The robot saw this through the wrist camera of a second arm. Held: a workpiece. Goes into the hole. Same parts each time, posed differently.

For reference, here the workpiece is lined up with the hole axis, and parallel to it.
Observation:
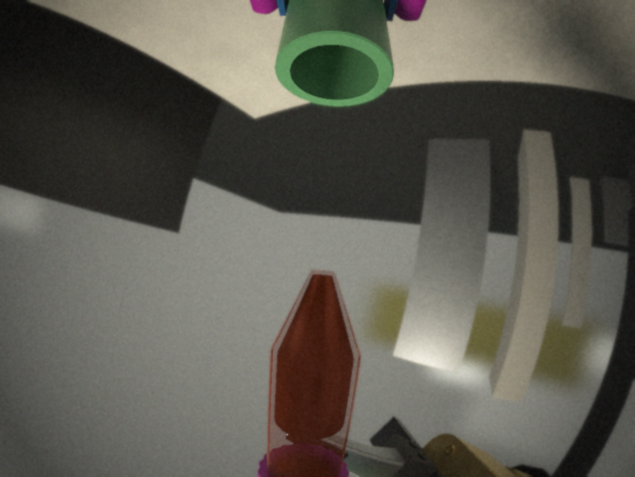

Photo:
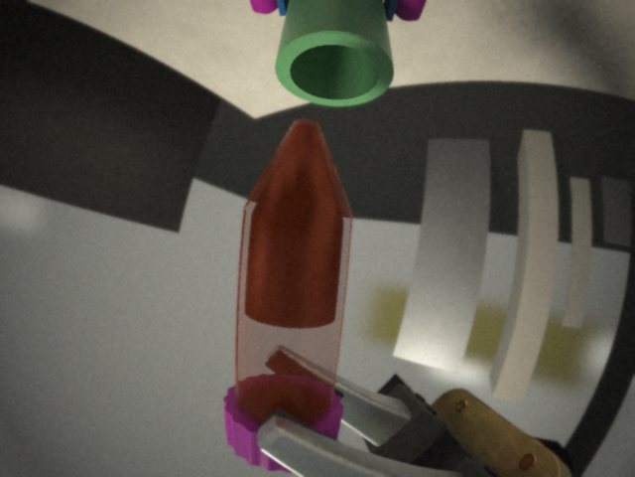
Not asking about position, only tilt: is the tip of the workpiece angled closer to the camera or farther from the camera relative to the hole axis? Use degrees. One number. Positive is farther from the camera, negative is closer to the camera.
-3
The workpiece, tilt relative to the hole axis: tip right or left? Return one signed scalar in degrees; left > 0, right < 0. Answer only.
0
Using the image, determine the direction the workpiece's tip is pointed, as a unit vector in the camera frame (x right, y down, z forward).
[0.08, -1.00, 0.03]
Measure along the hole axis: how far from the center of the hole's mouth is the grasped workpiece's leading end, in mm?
18.6 mm

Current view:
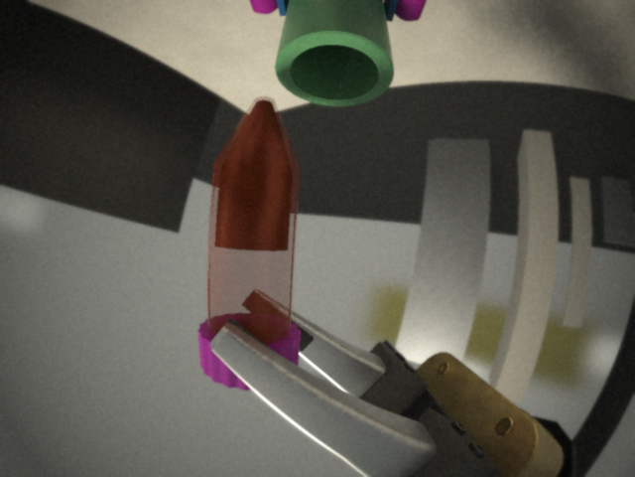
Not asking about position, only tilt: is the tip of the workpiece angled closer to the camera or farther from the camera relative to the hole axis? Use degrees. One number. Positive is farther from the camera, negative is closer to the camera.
-5
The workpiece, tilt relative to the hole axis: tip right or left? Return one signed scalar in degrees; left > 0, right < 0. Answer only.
1
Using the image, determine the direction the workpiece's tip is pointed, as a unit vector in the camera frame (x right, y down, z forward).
[0.06, -1.00, -0.02]
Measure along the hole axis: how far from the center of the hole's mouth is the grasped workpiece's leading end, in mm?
8.3 mm

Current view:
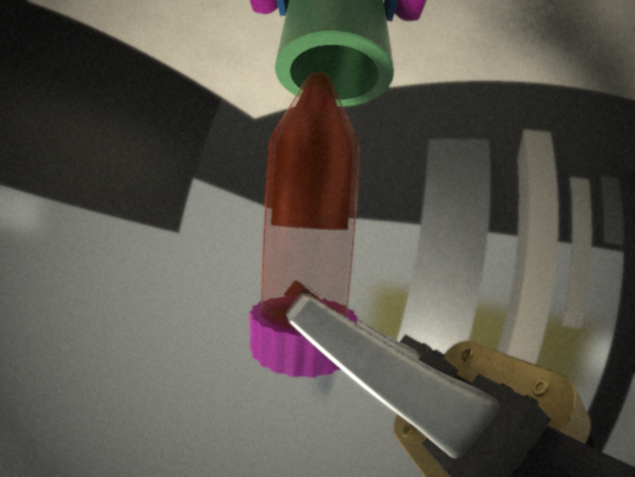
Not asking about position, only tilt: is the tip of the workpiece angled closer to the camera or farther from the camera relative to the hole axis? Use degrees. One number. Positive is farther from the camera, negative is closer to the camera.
-9
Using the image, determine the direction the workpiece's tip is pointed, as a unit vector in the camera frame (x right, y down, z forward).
[0.06, -0.99, -0.08]
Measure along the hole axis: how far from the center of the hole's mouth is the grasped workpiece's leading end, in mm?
3.8 mm

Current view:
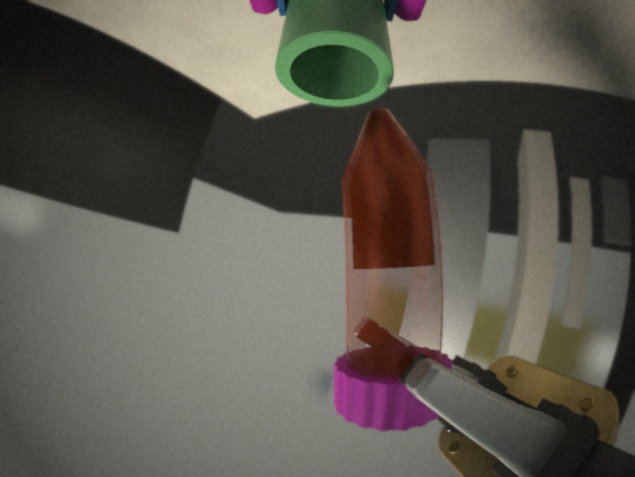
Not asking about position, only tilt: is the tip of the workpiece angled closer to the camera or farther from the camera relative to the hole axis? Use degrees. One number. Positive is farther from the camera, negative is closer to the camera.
3
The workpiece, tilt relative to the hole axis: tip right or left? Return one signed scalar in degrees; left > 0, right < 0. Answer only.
6
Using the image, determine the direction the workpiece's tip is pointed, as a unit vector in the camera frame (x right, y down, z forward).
[-0.01, -0.99, 0.15]
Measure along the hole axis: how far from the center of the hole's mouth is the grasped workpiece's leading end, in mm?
10.2 mm

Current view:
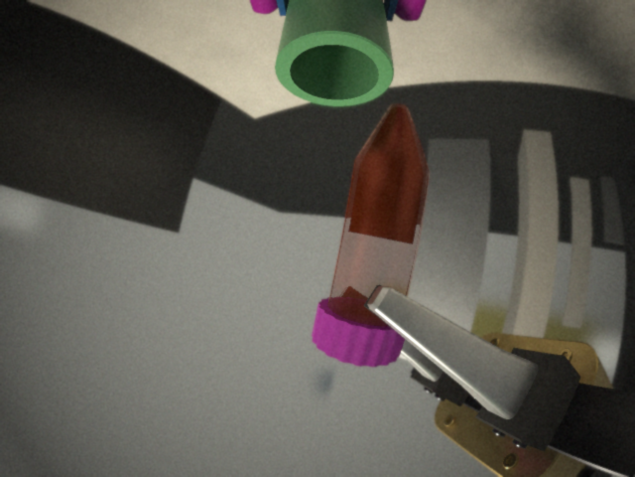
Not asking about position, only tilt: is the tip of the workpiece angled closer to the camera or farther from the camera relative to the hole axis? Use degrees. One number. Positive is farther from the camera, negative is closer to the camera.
-6
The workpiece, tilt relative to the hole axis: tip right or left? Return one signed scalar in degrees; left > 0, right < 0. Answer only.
-8
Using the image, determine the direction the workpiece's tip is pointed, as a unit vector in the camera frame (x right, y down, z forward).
[0.18, -0.98, -0.05]
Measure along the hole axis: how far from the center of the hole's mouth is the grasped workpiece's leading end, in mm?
4.3 mm

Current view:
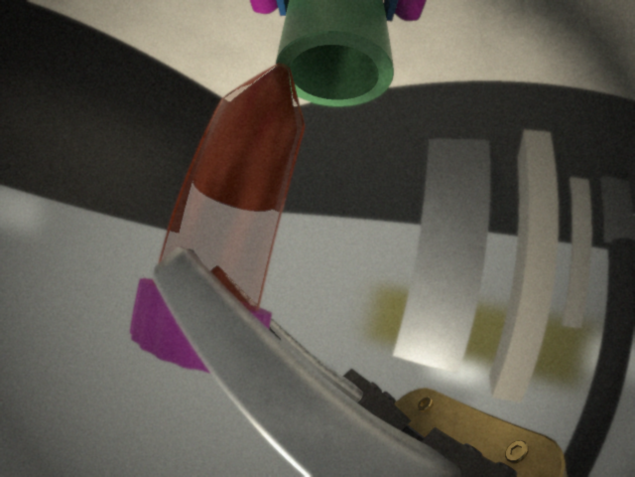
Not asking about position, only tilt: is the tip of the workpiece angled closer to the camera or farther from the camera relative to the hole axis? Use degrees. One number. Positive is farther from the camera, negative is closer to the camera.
9
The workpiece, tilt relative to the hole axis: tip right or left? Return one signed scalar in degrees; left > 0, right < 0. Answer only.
-8
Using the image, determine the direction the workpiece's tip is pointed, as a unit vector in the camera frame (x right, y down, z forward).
[0.21, -0.95, 0.23]
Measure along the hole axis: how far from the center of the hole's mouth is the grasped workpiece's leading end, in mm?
0.6 mm

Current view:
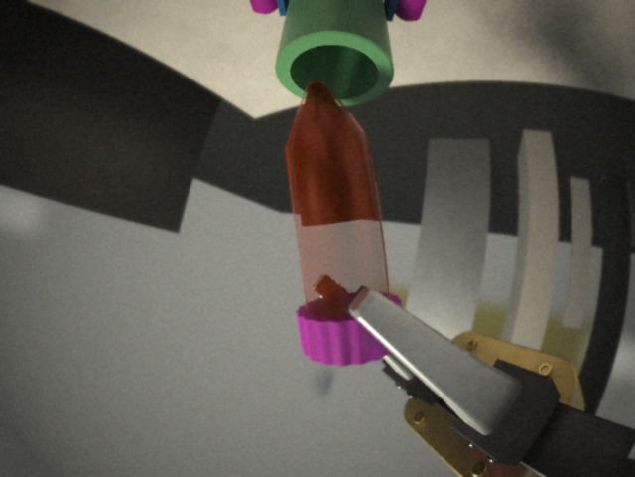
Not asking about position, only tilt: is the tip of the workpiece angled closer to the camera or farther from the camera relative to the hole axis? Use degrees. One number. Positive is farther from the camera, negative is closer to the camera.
-4
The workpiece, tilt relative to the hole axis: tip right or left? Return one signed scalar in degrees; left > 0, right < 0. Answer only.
12
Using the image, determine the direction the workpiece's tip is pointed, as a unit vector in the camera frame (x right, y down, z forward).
[-0.13, -0.99, 0.01]
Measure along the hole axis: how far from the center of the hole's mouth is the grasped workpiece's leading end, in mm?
2.2 mm
